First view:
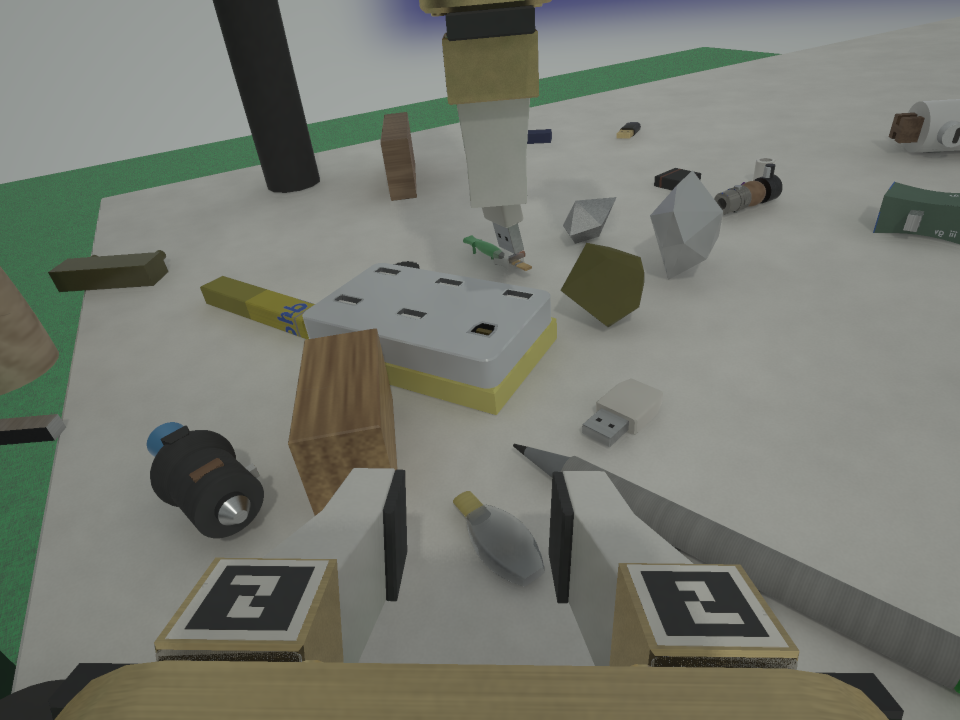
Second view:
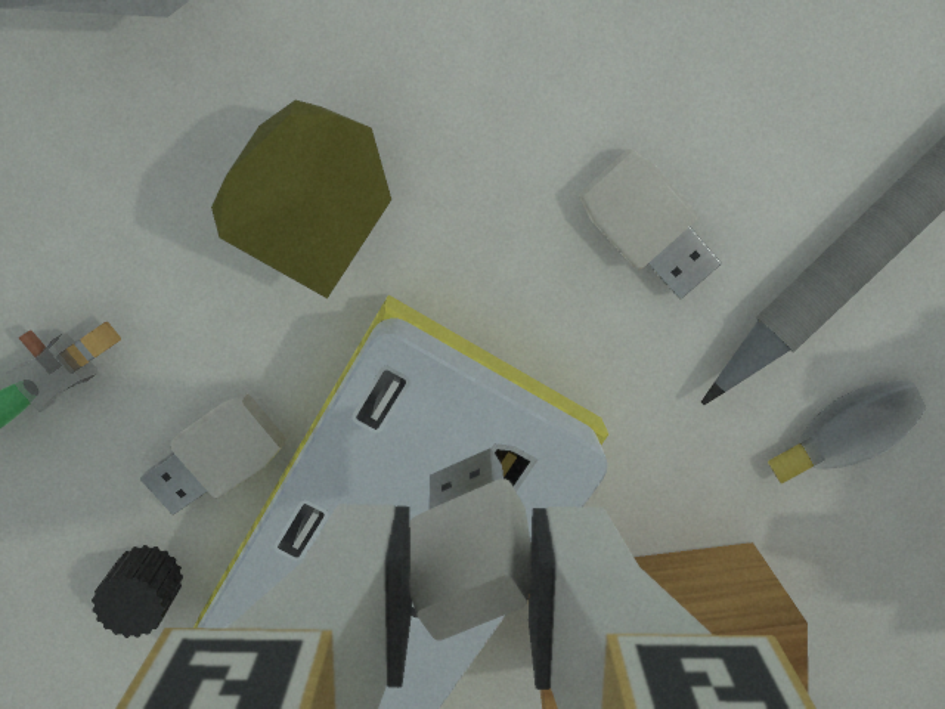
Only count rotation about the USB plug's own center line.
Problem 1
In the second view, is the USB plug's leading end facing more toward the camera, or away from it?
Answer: away
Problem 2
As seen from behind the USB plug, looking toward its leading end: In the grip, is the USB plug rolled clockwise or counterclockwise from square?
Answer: counterclockwise
